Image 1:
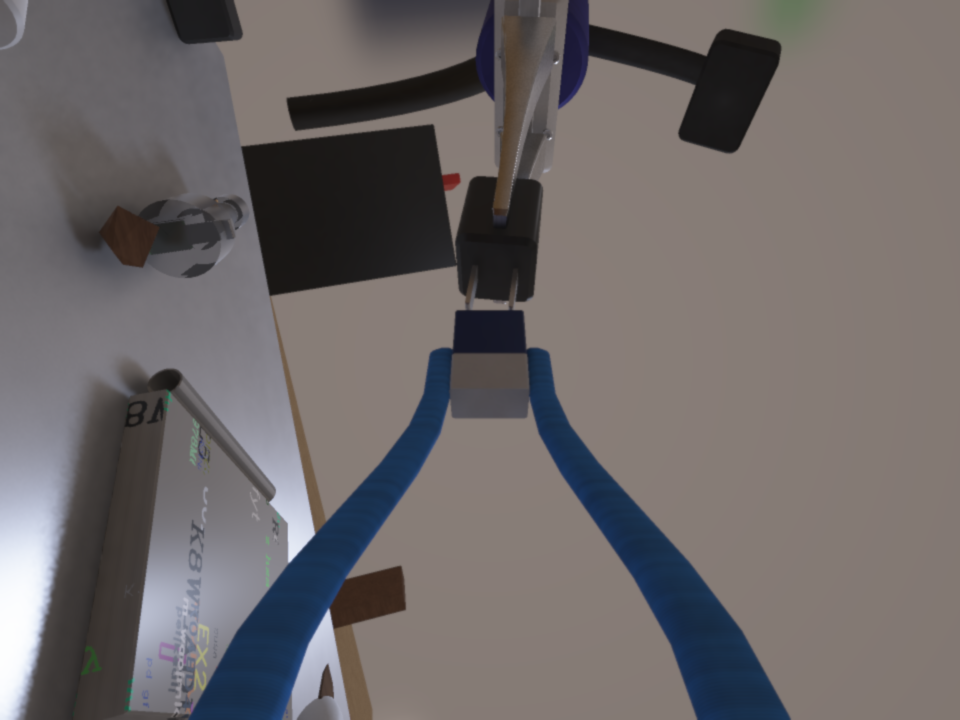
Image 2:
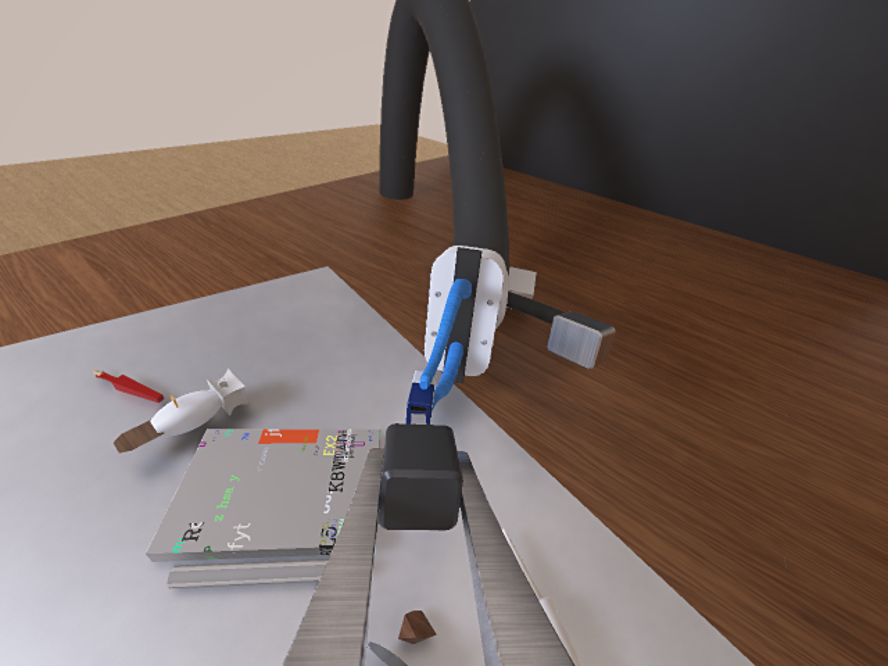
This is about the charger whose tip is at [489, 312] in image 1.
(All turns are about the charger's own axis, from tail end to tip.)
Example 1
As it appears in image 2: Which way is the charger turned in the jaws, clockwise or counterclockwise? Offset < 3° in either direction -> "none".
none
